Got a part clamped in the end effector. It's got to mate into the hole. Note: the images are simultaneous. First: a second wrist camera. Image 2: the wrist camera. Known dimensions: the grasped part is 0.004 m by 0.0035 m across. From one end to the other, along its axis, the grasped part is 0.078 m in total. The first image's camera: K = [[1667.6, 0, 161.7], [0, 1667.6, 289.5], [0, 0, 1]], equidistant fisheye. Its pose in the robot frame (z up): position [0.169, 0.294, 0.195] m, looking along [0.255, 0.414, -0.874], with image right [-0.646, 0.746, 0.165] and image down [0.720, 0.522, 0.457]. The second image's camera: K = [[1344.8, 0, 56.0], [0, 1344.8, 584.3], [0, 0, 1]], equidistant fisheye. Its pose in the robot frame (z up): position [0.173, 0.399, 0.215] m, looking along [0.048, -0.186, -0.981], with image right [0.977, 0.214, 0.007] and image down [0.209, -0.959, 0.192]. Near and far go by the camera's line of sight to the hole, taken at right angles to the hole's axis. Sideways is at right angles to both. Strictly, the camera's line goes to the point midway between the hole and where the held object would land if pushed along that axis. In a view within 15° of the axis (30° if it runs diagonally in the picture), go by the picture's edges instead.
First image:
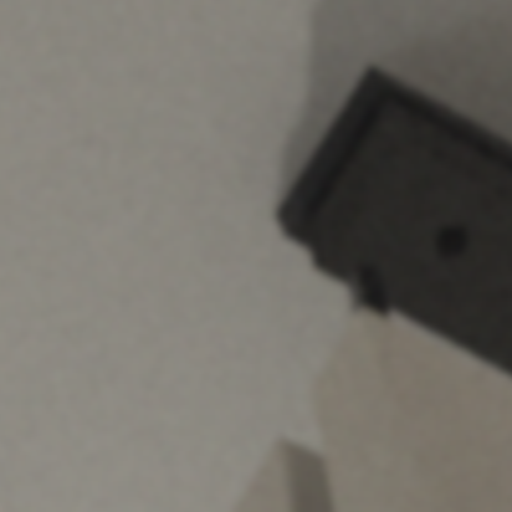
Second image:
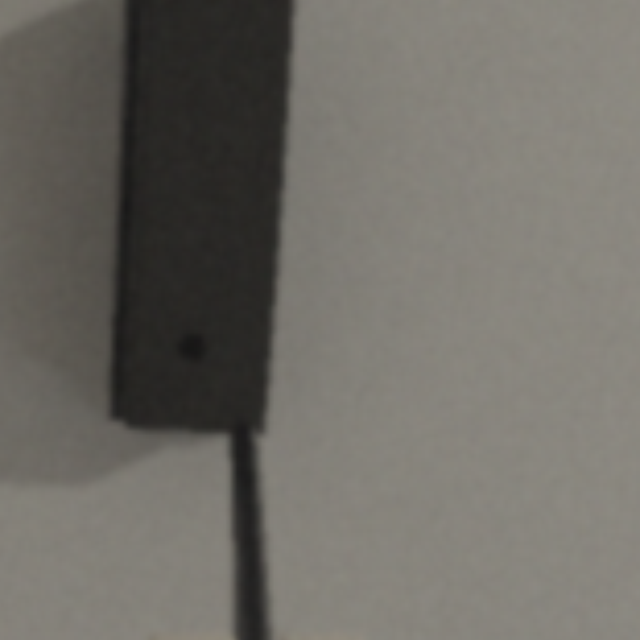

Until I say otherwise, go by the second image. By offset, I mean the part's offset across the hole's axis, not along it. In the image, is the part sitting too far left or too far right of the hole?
Right
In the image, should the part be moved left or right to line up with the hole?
Left
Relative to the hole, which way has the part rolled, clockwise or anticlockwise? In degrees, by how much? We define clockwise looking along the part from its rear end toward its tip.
Unclear from this view: somewhere between 28° clockwise and 7° anticlockwise. I'd look again from closer, or from another side.
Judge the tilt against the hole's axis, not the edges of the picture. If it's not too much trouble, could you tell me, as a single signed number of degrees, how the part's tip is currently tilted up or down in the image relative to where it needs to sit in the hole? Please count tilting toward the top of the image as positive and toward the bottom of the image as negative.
+10°
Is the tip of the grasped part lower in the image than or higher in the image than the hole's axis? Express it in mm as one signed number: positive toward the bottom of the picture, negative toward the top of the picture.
10.2
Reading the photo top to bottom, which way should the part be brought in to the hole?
Toward the top
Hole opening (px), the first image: (452, 241)
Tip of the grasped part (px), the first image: (365, 279)
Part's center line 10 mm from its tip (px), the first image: (368, 298)
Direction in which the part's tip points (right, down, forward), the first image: [0.08, -0.22, 0.97]
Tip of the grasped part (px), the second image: (243, 433)
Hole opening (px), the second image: (192, 348)
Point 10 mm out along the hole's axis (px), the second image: (199, 361)
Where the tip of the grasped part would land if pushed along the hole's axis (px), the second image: (234, 417)
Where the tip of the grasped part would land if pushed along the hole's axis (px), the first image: (354, 249)
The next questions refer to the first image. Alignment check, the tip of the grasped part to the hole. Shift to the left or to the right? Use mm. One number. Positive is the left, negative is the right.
-11.4
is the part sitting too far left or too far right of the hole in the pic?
too far left
